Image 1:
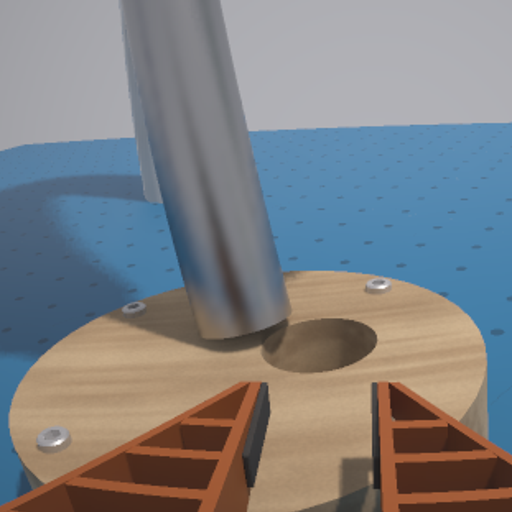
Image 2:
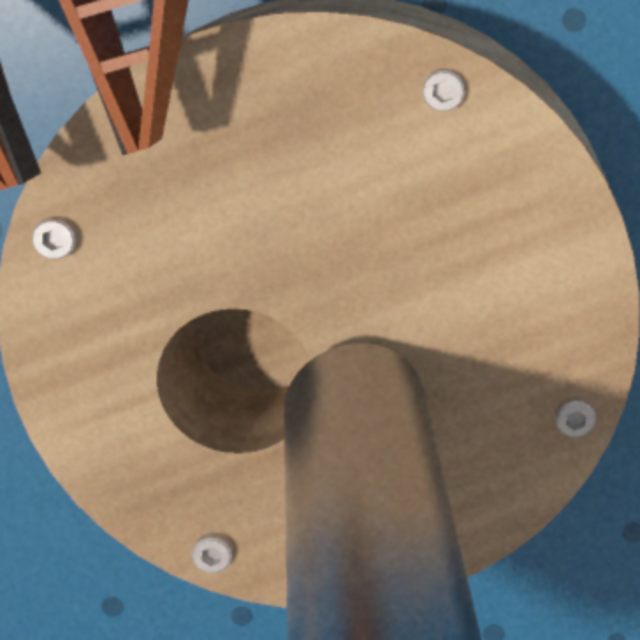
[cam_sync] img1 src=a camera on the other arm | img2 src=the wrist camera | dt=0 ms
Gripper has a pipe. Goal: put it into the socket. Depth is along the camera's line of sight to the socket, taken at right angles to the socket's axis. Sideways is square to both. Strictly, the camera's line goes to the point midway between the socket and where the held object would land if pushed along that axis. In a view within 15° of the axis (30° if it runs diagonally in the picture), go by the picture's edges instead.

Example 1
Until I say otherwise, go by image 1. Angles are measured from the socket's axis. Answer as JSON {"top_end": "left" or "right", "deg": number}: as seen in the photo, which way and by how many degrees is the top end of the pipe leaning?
{"top_end": "left", "deg": 6}
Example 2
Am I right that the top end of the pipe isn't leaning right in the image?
Yes
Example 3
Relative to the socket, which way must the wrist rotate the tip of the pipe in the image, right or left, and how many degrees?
Left, 6 degrees
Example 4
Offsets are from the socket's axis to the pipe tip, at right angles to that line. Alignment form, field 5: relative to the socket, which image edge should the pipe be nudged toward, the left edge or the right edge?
Right edge
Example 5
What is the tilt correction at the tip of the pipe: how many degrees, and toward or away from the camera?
10° away from the camera
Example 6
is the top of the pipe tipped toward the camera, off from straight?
no
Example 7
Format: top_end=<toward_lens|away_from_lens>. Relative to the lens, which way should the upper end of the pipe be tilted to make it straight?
top_end=toward_lens
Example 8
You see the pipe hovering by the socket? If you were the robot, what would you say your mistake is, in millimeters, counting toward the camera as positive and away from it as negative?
-12.6 mm
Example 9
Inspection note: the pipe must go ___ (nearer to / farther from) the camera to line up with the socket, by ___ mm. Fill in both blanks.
Nearer to, 12.6 mm
